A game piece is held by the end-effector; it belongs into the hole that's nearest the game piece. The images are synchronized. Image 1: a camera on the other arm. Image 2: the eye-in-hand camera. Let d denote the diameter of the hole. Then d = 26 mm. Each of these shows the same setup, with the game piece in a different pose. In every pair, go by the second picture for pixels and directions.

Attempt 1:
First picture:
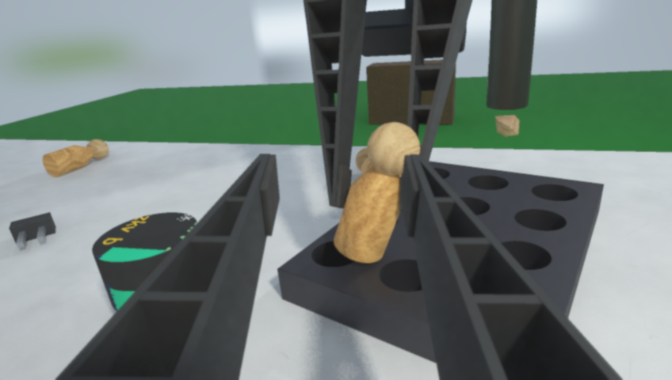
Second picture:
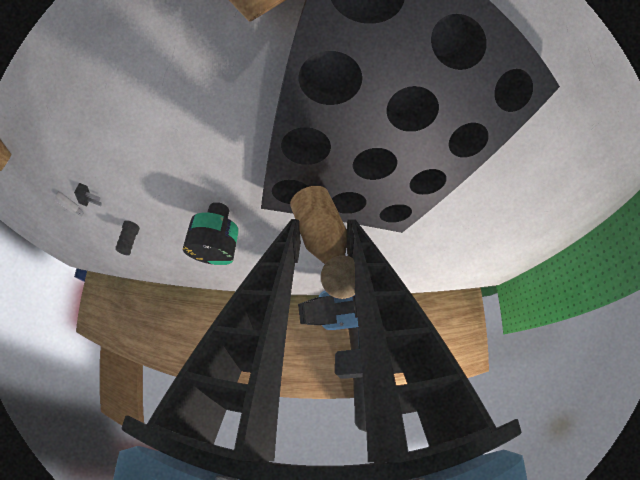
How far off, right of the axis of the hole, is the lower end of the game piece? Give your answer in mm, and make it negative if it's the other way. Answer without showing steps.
+12.2

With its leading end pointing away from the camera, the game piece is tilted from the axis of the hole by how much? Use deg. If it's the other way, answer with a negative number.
+4

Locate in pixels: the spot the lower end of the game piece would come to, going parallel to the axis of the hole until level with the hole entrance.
[309, 192]

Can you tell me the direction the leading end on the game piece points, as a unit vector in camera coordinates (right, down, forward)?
[-0.34, -0.83, 0.44]

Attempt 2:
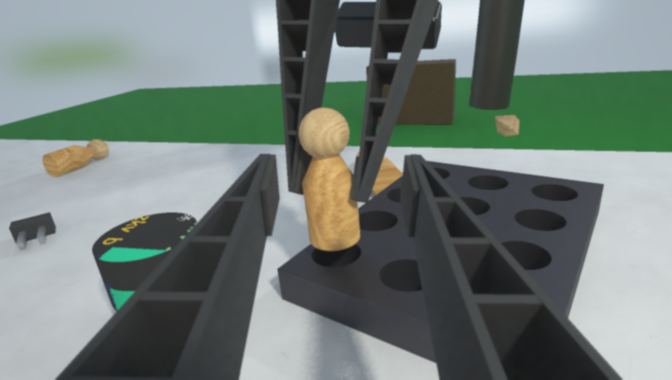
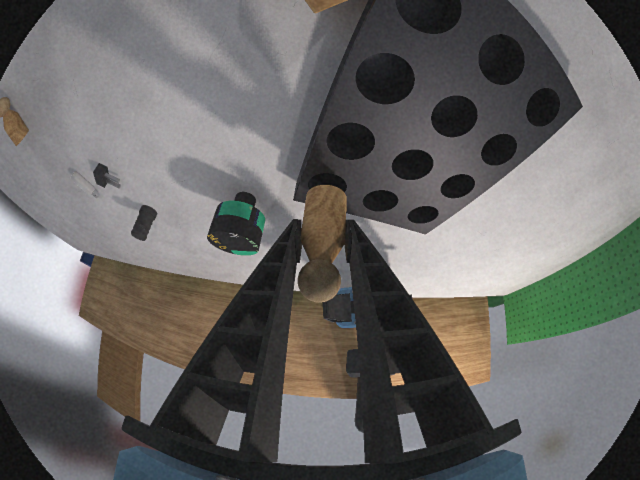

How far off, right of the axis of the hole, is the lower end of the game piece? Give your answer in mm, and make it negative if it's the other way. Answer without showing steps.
0.0

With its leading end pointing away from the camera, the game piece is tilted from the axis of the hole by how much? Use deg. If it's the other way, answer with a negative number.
0

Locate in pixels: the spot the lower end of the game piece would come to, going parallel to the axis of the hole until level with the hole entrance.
[327, 186]

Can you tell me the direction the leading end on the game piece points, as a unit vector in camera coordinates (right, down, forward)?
[0.08, -0.89, 0.44]

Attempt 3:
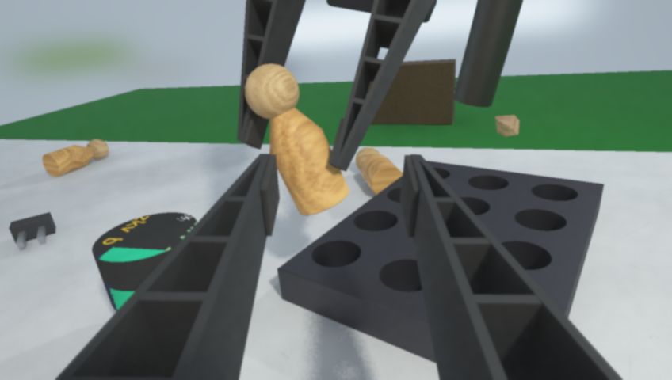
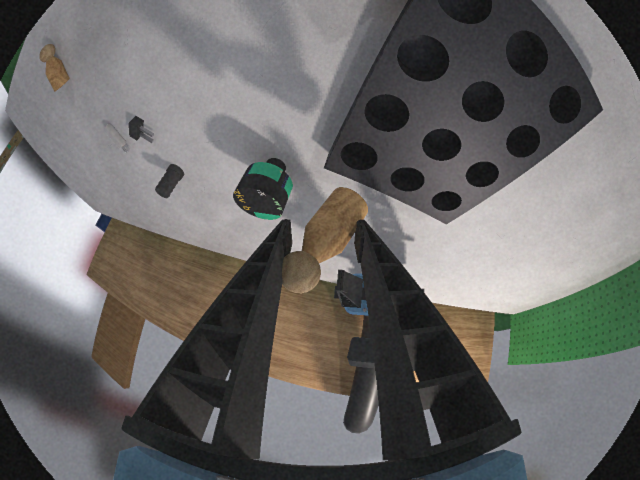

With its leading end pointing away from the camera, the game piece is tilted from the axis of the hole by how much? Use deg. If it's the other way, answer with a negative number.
-1

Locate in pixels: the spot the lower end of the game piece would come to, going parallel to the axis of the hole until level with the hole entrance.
[357, 166]

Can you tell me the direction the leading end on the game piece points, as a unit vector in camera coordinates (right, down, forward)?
[0.55, -0.75, 0.35]

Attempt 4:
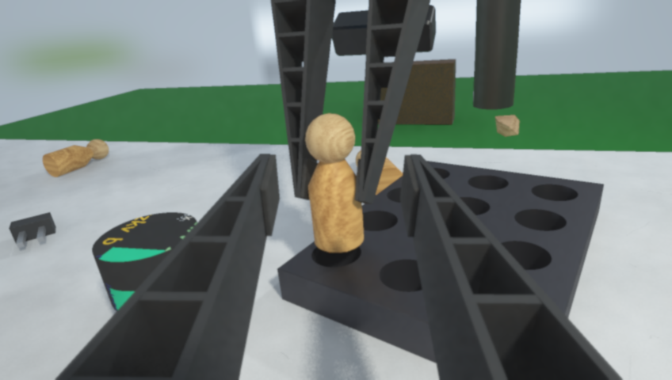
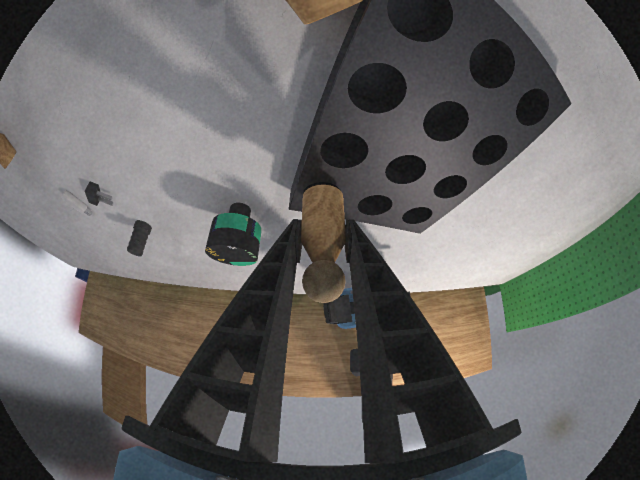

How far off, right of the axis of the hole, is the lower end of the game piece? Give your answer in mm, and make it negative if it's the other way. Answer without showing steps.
+0.5

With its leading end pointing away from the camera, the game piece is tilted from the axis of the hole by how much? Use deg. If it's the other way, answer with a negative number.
-1

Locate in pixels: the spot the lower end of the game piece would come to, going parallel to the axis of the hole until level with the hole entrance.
[323, 190]

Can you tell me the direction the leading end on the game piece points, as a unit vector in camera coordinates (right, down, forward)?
[0.00, -0.90, 0.43]
